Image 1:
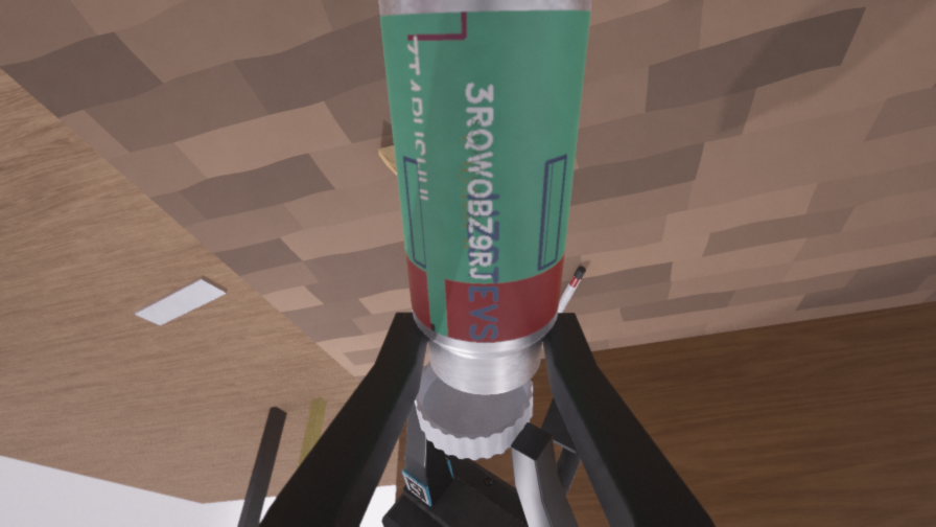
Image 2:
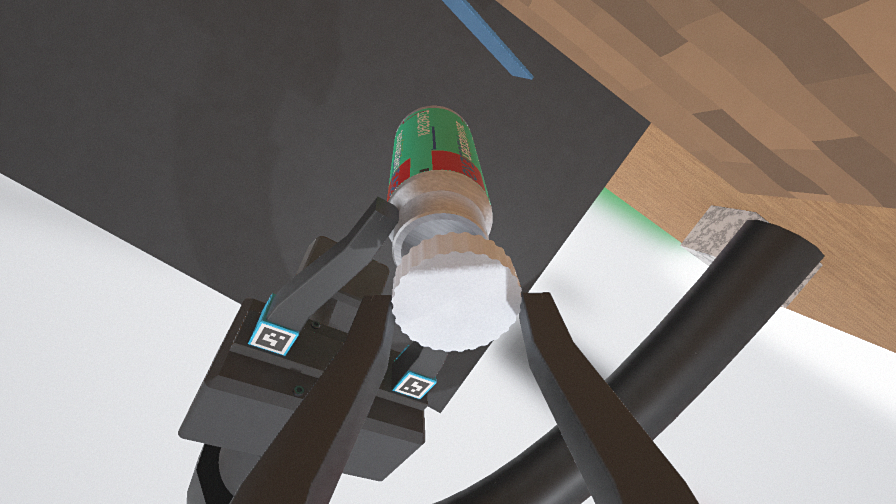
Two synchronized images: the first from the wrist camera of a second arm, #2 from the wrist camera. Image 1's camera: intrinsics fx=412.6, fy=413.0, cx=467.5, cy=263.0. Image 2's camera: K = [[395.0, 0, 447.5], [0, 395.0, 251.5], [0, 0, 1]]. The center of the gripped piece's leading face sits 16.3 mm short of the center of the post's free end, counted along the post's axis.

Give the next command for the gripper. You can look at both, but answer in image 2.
Swing the gripped piece's rear end 5° farther from the camera, pivoting on its leading end. Shift the gripped piece 4.0 mm left and 1.9 mm closer to the camera. Then guide it straight on.
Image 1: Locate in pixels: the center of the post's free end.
[484, 353]
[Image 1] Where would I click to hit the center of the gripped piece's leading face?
[473, 385]
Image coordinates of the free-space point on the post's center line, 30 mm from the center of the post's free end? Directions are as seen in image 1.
[484, 413]
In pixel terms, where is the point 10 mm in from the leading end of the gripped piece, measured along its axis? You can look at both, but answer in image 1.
[474, 402]
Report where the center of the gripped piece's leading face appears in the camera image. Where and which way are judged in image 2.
[454, 284]
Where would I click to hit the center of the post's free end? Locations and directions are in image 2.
[441, 253]
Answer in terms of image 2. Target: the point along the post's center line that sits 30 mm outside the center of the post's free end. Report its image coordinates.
[445, 309]
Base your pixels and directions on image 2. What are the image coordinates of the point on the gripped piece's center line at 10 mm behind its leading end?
[457, 302]
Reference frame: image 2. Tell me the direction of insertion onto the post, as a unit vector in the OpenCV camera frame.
[-0.06, -0.61, 0.79]
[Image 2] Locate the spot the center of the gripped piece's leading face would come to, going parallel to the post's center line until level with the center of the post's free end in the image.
[451, 256]
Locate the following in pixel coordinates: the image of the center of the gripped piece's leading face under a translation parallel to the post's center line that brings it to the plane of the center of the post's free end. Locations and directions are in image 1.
[472, 351]
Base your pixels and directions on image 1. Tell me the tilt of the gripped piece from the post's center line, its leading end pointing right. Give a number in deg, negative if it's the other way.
-3
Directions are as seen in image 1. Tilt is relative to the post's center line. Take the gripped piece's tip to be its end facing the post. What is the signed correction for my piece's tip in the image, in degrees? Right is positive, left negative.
3°
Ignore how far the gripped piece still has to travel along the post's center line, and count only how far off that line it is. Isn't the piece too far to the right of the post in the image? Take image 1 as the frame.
No
